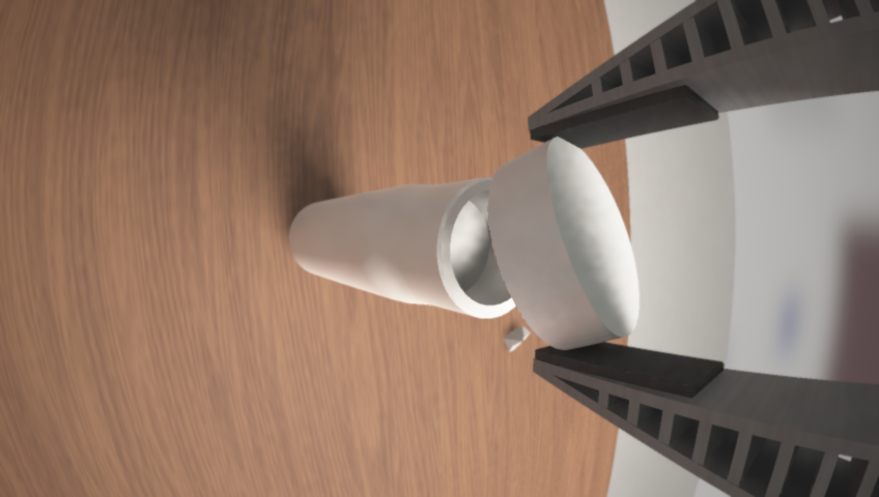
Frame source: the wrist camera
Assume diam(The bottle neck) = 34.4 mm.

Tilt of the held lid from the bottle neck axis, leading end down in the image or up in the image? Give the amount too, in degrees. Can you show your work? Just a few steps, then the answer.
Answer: Leading end at [548, 252]
10 mm back along its center line: [591, 236]
If it were straight, that would be at [589, 255]
The difference has a component of 18.6 px up in the image
At about 5.25 px/mm, that's 18.6 / 5.25 = 3.5 mm
Its tail end leans asin(3.5 / 10) = 20° that way, so its leading end points down in the image
Answer: down, 20 deg

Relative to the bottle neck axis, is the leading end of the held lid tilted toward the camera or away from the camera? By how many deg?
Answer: toward, 11 deg

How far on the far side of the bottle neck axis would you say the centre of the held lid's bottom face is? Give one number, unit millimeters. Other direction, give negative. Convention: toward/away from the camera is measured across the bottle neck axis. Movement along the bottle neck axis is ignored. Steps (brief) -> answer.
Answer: Leading end at [548, 252], bottle neck at [496, 248]
Gap along the axis ≈ 17.9 mm
Pushed straight on, it lands at [489, 248]
Its miss has a component of 7.3 px toward the camera
Scale that way ≈ 3.0 px/mm
Offset = 7.3 / 3.0 = 2.4 mm
Answer: -2.4
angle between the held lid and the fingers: 24 deg
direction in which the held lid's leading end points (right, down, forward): [-0.70, 0.31, 0.64]
